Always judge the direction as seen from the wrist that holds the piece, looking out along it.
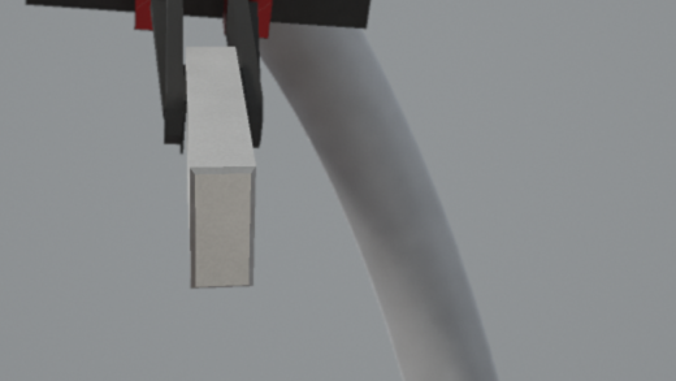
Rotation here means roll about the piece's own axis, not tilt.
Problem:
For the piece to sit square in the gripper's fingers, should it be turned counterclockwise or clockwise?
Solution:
Counterclockwise
